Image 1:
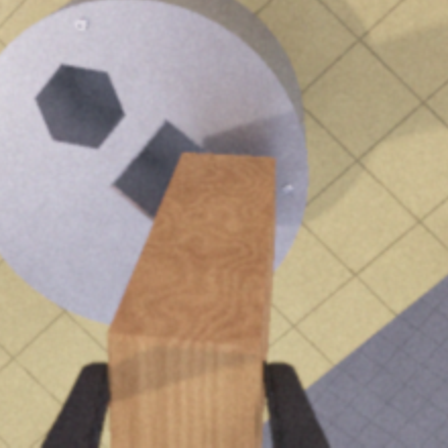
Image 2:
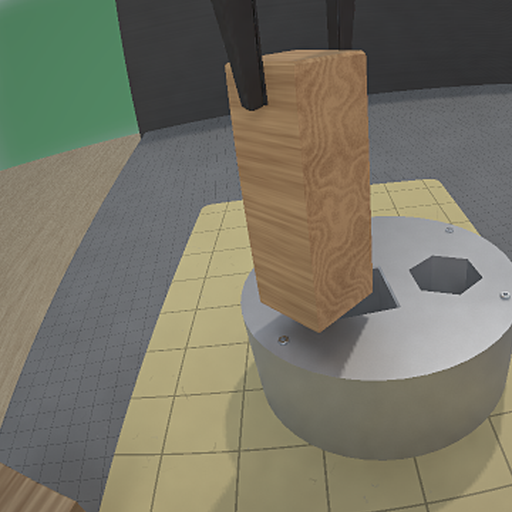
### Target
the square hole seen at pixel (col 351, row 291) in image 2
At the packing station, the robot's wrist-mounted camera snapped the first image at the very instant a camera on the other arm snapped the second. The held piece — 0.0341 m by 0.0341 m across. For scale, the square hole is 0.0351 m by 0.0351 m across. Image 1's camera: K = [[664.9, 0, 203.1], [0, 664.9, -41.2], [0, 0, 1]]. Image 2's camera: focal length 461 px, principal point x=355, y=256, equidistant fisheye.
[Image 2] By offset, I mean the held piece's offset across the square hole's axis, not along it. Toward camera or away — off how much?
16 mm toward the camera.
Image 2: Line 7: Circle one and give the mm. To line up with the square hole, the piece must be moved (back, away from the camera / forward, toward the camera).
Back, away from the camera, 16 mm
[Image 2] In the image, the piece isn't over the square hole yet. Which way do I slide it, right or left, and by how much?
Right, 16 mm
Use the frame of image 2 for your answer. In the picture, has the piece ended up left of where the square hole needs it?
Yes
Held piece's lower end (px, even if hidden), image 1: x=229, y=198
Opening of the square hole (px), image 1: x=174, y=183
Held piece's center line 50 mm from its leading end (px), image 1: x=211, y=279
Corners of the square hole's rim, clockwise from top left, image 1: x=166, y=121, x=238, y=179, x=182, y=242, x=112, y=186
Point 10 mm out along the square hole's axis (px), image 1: x=170, y=195
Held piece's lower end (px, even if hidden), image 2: x=316, y=299
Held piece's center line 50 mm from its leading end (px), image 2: x=305, y=189
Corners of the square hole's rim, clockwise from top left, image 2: x=309, y=278, x=378, y=266, x=398, y=306, x=319, y=321
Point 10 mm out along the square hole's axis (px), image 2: x=349, y=273
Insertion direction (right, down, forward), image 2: [0.07, 0.86, 0.51]
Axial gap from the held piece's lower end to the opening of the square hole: 9 mm
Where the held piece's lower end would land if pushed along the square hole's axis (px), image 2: x=319, y=316
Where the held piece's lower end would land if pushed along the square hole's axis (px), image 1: x=231, y=186
